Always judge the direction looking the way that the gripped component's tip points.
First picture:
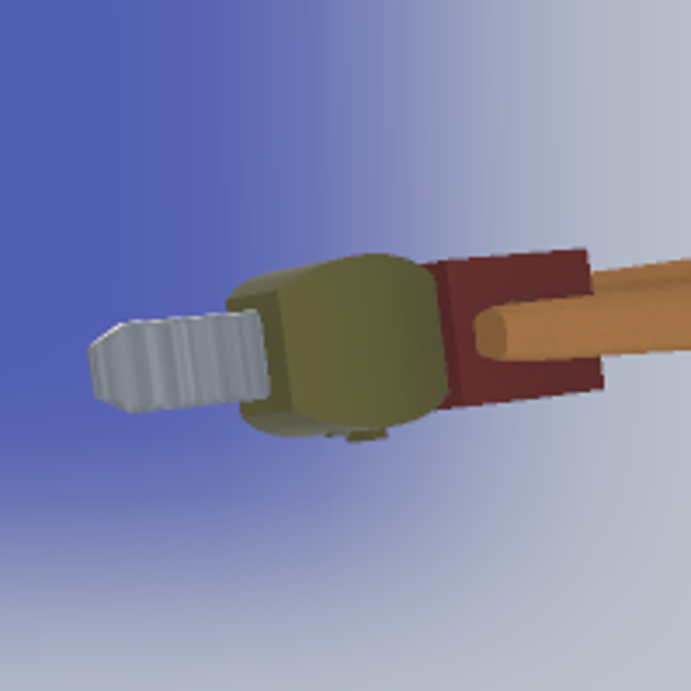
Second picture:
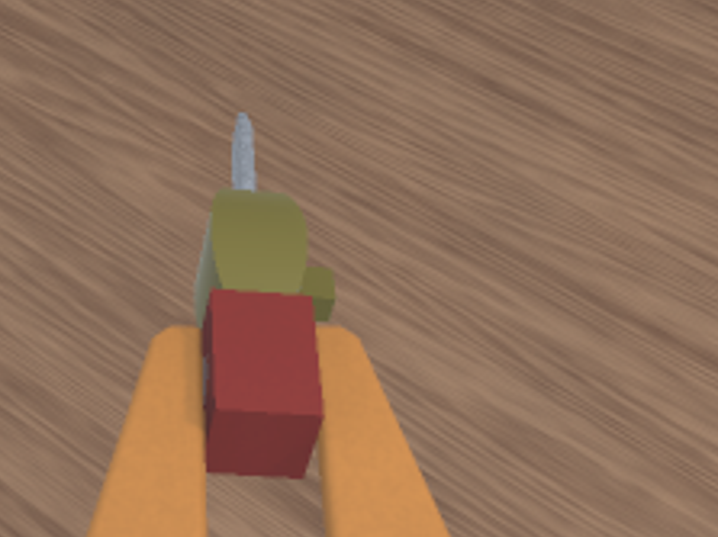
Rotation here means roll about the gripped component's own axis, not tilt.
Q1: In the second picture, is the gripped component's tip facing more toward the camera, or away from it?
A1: away
